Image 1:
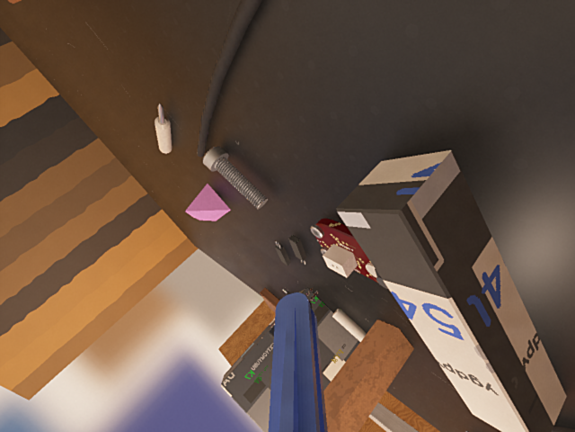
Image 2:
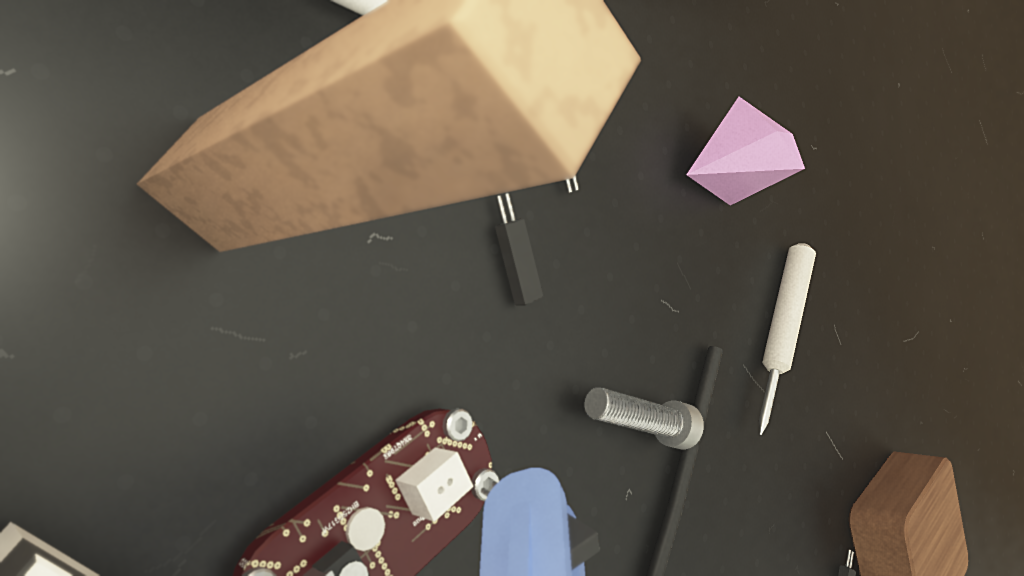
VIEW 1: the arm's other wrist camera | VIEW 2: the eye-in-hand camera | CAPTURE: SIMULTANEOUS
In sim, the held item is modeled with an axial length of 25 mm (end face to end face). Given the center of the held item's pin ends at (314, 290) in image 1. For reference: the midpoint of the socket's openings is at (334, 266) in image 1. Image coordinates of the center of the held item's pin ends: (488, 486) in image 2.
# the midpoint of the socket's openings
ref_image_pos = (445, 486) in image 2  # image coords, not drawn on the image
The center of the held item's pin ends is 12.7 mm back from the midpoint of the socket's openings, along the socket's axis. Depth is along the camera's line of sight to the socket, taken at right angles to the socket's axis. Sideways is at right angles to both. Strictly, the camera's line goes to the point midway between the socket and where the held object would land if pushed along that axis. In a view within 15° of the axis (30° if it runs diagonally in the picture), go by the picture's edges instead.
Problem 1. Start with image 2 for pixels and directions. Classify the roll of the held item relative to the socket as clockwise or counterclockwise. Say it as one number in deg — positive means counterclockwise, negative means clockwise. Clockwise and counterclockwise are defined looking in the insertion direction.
-8

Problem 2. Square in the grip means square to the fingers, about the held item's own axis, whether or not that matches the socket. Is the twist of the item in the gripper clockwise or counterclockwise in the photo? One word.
clockwise

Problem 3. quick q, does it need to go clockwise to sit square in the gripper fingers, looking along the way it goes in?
no

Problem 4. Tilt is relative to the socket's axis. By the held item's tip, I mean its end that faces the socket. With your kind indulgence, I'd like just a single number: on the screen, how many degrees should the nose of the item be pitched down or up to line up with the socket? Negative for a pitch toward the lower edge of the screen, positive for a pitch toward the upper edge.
-13°

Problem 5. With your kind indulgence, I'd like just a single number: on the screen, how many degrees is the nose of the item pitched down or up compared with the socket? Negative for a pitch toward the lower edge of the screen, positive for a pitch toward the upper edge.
+13°

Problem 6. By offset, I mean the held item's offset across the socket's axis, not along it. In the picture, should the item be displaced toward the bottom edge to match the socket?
Yes

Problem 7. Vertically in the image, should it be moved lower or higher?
Lower
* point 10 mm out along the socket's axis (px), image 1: (319, 284)
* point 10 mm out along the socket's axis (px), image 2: (478, 495)
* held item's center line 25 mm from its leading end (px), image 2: (583, 551)
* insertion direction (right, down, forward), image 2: [-0.67, 0.04, 0.75]
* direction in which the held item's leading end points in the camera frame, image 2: [-0.60, -0.18, 0.78]
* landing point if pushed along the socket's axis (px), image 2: (445, 476)
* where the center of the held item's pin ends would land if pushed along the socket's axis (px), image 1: (334, 268)
